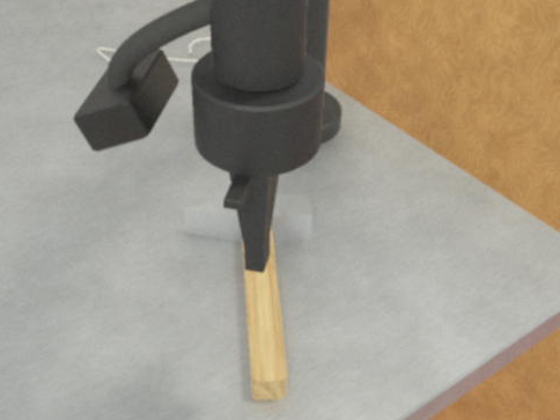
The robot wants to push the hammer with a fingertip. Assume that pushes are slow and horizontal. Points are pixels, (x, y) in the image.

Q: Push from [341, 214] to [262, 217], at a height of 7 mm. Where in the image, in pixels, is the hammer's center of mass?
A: [260, 225]

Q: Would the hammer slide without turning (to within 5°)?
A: No.
